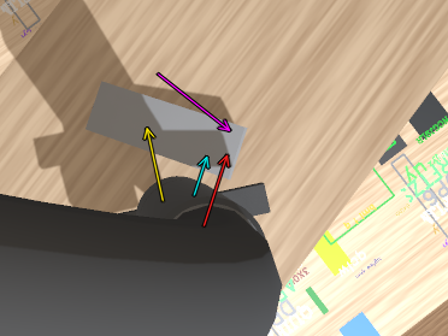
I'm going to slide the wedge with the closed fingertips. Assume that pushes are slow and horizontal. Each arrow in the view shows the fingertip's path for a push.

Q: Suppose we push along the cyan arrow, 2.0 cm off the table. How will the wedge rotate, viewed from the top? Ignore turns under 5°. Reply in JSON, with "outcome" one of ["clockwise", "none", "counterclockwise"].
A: {"outcome": "counterclockwise"}
